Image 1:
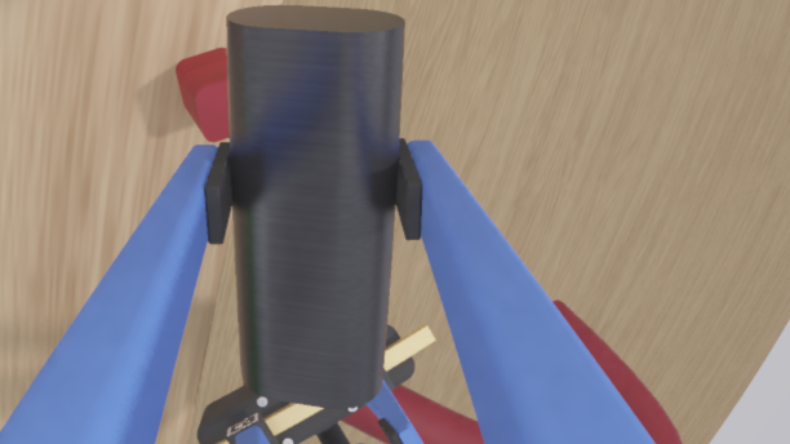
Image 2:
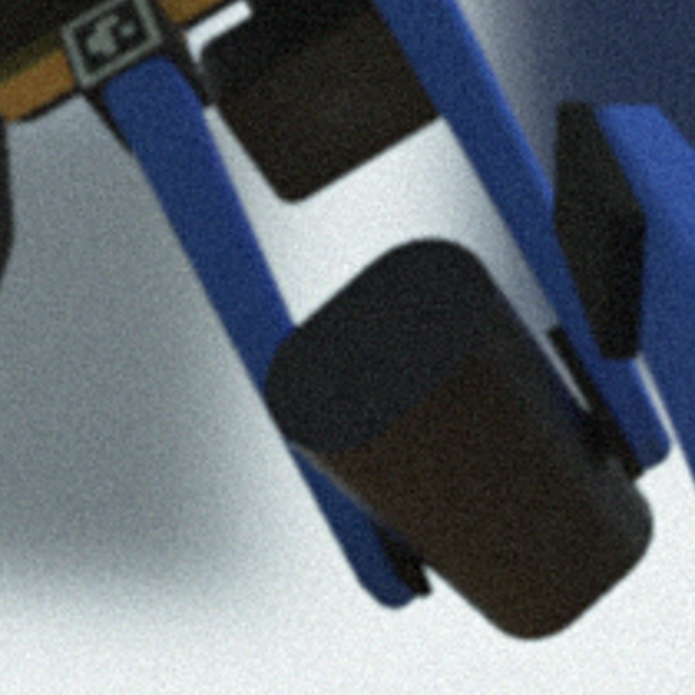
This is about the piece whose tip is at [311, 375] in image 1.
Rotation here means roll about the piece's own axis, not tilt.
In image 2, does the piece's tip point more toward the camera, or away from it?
toward
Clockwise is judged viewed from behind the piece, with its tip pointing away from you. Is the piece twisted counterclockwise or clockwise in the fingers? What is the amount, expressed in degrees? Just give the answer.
clockwise, 13 degrees
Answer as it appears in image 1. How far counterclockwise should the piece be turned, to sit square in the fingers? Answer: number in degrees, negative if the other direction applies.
13
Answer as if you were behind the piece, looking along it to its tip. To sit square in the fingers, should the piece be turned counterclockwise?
yes
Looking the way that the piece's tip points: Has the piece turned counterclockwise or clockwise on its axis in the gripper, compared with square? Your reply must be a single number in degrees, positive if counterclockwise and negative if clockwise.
-13
